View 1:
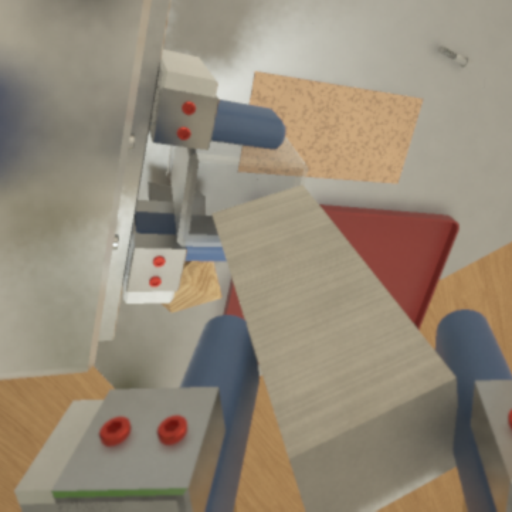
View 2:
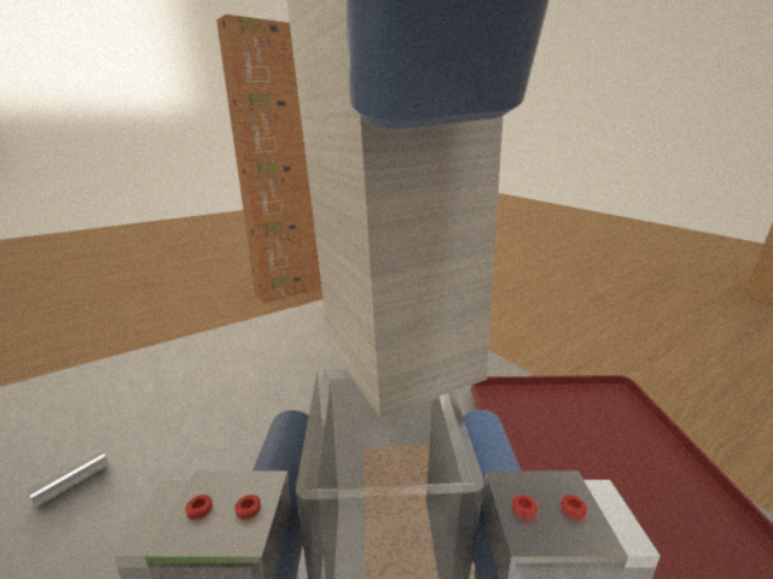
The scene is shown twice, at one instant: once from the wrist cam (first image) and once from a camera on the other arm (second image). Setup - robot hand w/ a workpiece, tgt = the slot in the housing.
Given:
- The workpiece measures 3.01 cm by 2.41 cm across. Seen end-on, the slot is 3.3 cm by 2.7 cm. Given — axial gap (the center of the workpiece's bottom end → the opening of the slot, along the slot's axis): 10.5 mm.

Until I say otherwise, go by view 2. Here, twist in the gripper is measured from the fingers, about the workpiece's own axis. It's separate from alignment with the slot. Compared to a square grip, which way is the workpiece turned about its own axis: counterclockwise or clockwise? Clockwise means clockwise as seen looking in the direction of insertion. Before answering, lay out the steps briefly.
Across its tip, its midline runs from [350, 375] to [445, 345]
Square in the fingers, that would run from [348, 371] to [448, 348]
So it's rolled about 8° counterclockwise
Answer: Counterclockwise
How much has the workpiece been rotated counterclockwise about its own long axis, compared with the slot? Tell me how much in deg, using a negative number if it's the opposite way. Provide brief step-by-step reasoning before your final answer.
Across its tip, its midline runs from [350, 375] to [445, 345]
Matched to the slot, that would run from [347, 363] to [453, 356]
So it's rolled about 23° counterclockwise
Answer: 23
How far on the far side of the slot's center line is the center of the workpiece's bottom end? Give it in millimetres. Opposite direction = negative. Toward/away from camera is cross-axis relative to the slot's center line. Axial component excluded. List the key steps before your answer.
View 2: tip at [400, 359], slot at [385, 416]
View 1: tip at [266, 229], slot at [244, 204]
Let g be the gap along the axis, d the offset away from view 2's camera, and s the offset to the right in view 2
s ≈ 3.1 mm
In view 2 it looks 12.2 mm out along the axis: 0.75 g + 0.66 d - 0.02 s = 12.2
In view 1 it looks 3.9 mm across the axis (right is positive): 0.85 d - 0.53 s = 3.9
Solving: g = 10.6 mm, d = 6.5 mm
Answer: 6.5
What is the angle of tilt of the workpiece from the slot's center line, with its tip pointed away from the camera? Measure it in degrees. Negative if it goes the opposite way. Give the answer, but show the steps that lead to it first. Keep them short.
If it were straight, the workpiece would be seen about 56° from end-on
It's seen about 57° from end-on
Its tail end leans 57 - 56 = 1° farther from the camera, so its tip points closer to the camera
Answer: -1
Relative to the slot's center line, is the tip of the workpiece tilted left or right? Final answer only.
Right
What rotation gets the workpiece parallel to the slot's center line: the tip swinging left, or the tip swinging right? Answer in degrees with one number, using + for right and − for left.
-3
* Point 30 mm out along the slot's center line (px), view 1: [262, 252]
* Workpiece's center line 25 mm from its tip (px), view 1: [287, 270]
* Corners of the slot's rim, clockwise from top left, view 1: [199, 163], [297, 172], [282, 239], [188, 237]
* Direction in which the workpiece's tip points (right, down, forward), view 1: [-0.37, -0.36, 0.85]
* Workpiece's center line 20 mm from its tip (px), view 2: [397, 277]
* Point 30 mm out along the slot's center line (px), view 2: [386, 292]
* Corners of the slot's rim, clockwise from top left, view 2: [330, 373], [434, 370], [463, 475], [316, 482]
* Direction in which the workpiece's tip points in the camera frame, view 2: [0.05, 0.92, 0.39]
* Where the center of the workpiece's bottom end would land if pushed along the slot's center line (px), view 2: [399, 397]
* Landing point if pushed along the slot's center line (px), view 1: [260, 214]
